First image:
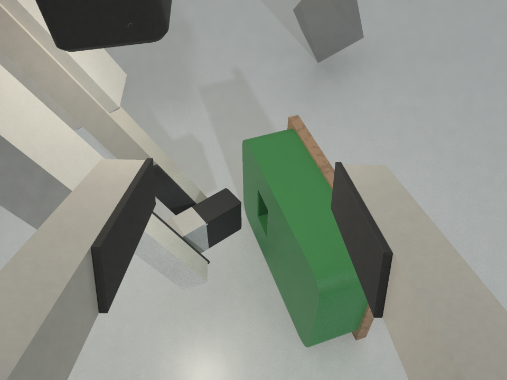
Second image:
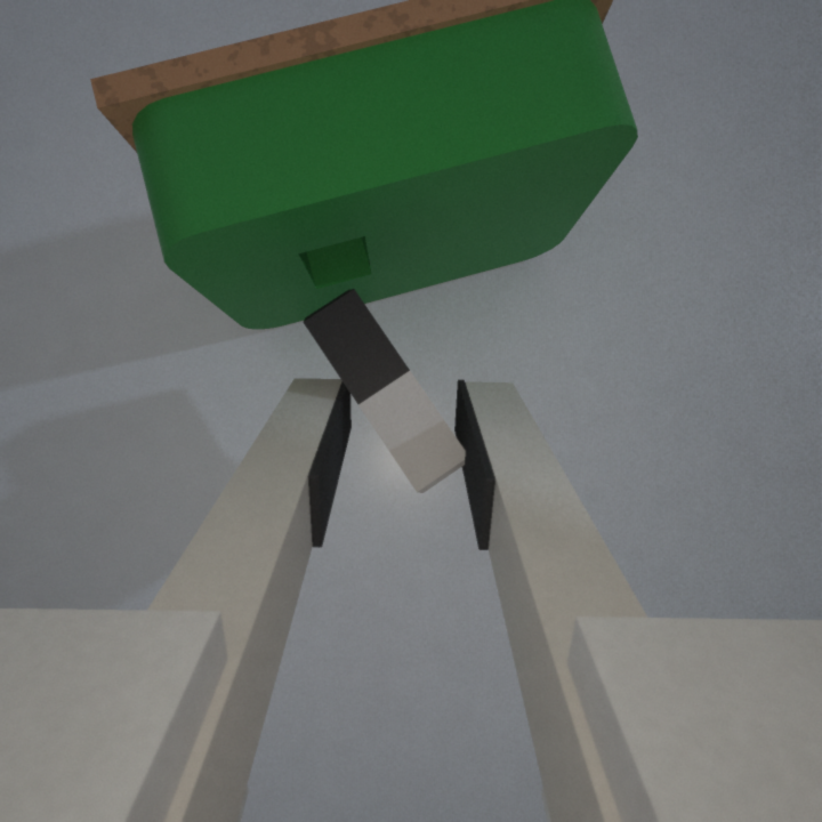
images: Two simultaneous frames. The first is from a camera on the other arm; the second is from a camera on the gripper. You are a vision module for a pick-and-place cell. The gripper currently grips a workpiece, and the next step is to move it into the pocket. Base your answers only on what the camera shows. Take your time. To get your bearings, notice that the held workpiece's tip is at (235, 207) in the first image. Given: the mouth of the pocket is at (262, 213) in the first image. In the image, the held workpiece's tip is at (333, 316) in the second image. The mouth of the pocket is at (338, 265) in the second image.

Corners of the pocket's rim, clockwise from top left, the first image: (257, 188), (267, 210), (266, 237), (257, 216)
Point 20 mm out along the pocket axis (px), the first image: (220, 225)
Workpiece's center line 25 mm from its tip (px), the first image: (188, 235)
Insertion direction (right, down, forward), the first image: [0.94, -0.25, 0.22]
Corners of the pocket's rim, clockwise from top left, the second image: (298, 253), (365, 236), (371, 274), (316, 289)
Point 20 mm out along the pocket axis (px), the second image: (363, 355)
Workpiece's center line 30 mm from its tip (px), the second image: (418, 442)
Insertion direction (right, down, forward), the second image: [-0.27, -0.96, 0.08]
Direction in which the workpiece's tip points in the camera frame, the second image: [-0.56, -0.82, 0.08]
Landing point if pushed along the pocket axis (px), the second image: (318, 260)
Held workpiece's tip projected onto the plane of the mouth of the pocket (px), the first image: (259, 201)

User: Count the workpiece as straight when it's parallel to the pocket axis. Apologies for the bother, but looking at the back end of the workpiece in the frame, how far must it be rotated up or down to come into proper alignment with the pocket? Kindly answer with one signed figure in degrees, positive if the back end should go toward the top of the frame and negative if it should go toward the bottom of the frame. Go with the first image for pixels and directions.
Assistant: +14.0°

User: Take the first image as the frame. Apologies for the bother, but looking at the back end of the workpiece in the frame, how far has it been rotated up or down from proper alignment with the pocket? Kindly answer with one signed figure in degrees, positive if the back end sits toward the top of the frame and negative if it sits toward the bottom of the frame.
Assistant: -14.0°

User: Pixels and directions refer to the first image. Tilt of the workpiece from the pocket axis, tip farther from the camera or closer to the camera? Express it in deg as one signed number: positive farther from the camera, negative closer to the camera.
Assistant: +12.0

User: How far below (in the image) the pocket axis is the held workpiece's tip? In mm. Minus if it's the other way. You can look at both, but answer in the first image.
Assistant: -6

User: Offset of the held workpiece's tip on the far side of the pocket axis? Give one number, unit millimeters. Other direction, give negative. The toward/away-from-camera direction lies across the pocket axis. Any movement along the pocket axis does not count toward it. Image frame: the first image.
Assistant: -2

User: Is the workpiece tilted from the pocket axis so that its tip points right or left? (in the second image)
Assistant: Left

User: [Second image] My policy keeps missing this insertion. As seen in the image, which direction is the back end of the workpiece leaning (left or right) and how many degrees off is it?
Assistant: Right, 18.3 degrees
